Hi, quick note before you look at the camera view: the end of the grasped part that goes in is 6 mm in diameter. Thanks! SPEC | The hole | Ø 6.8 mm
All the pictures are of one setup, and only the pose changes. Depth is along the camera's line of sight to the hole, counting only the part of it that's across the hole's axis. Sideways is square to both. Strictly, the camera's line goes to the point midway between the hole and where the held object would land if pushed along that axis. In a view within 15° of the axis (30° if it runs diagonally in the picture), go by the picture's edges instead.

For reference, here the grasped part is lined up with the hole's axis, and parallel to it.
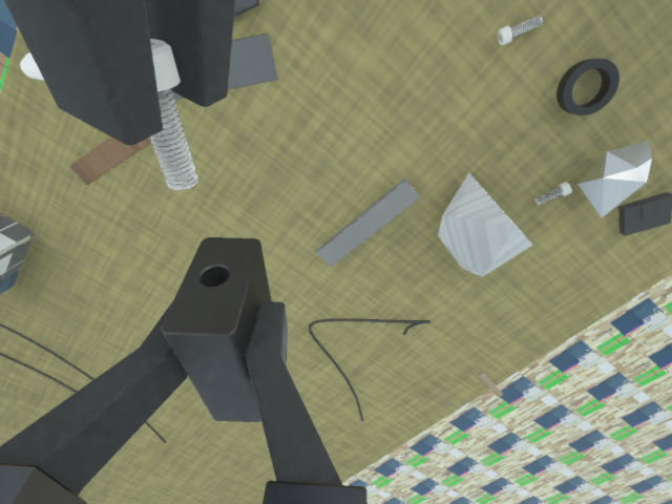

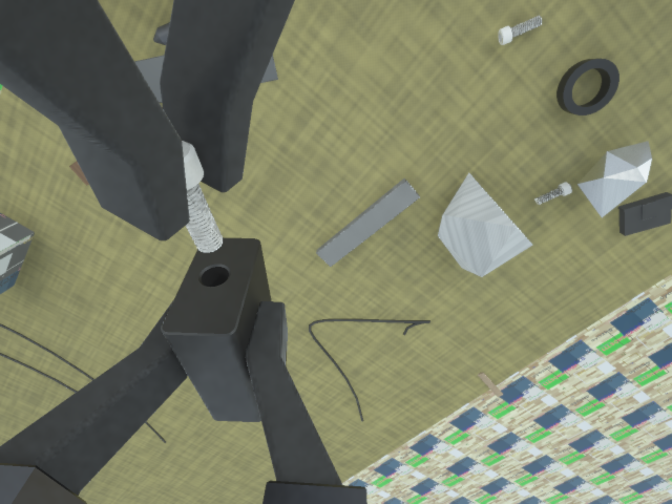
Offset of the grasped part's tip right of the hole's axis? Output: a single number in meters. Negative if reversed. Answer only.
0.0013
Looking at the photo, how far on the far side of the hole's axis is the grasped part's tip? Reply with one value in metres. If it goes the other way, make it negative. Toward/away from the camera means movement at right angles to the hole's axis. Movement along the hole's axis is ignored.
-0.0016
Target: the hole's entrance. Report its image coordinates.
(214, 275)
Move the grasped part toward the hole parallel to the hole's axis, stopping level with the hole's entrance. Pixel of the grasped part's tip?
(221, 277)
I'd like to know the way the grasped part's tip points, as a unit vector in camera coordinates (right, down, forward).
[0.04, 0.64, 0.76]
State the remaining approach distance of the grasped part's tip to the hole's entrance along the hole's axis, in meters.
0.0115 m

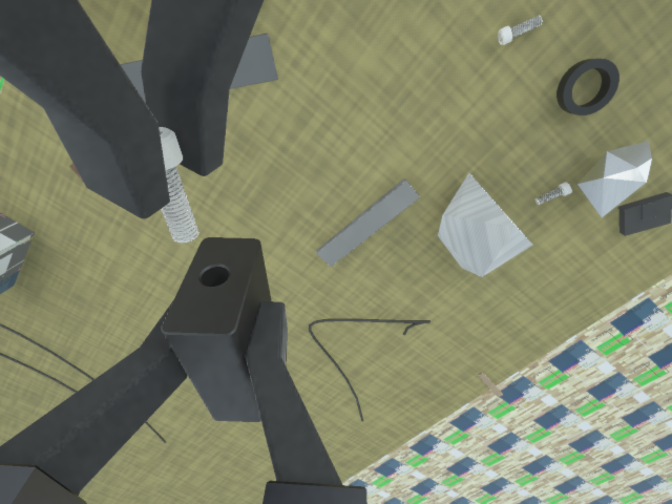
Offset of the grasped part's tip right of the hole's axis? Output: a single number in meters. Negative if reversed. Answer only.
-0.0030
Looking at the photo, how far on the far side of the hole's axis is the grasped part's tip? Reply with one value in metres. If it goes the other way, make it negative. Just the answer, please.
0.0036
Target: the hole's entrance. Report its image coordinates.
(214, 275)
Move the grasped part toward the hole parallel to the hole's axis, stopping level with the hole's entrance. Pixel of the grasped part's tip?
(199, 269)
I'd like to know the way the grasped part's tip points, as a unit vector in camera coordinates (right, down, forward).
[0.02, 0.76, 0.65]
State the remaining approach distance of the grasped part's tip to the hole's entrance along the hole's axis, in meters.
0.0115 m

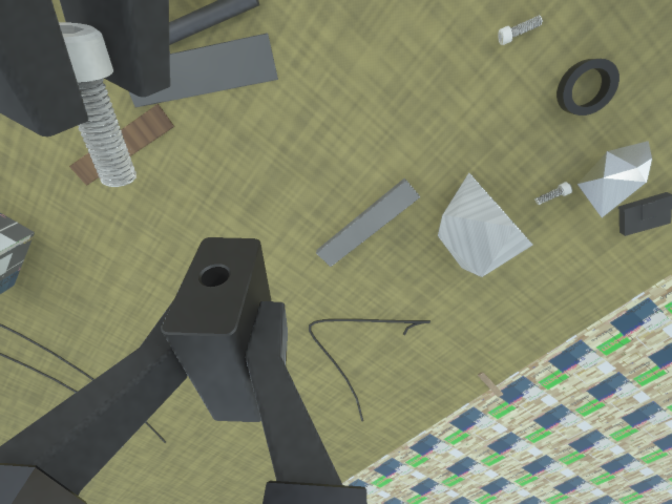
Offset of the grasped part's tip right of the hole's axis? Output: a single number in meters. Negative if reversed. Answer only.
-0.0102
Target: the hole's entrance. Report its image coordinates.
(214, 275)
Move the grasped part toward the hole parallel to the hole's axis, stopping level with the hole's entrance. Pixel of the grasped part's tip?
(170, 284)
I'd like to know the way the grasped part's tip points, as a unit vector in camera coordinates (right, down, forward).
[-0.10, 0.72, 0.69]
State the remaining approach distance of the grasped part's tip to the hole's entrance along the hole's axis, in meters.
0.0296 m
